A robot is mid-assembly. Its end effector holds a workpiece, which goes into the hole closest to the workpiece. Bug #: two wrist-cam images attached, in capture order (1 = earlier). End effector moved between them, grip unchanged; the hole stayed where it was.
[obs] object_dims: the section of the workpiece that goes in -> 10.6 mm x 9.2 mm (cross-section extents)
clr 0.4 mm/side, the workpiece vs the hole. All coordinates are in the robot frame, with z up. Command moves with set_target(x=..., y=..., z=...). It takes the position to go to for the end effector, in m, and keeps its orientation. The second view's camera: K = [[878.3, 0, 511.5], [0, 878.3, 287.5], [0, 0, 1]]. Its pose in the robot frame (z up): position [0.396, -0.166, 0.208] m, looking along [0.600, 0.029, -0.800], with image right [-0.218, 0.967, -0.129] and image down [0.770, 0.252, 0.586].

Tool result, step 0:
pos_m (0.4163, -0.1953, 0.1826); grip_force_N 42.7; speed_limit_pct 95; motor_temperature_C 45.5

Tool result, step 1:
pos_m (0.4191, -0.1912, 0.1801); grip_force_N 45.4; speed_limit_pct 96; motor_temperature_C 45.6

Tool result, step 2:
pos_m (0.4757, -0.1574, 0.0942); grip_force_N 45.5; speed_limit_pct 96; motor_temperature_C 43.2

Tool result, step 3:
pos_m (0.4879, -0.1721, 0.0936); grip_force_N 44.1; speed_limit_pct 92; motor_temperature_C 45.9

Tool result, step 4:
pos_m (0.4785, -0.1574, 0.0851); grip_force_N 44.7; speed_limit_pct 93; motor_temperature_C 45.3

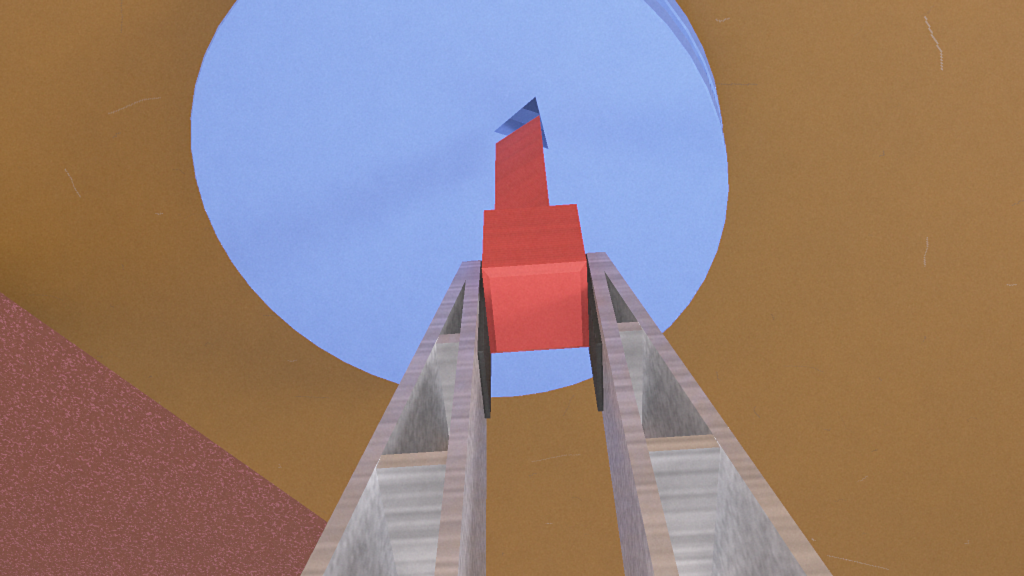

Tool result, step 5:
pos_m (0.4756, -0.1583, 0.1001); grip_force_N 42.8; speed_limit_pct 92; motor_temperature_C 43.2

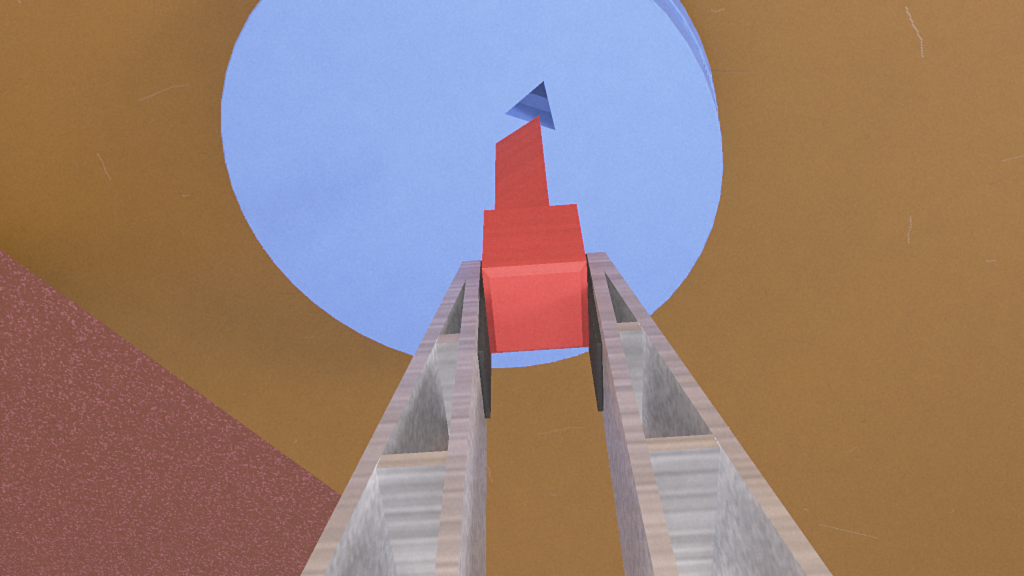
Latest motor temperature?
43.2 C

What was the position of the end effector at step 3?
(0.4879, -0.1721, 0.0936)

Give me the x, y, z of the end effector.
(0.4756, -0.1583, 0.1001)

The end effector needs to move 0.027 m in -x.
set_target(x=0.4486, y=-0.1583, z=0.1001)
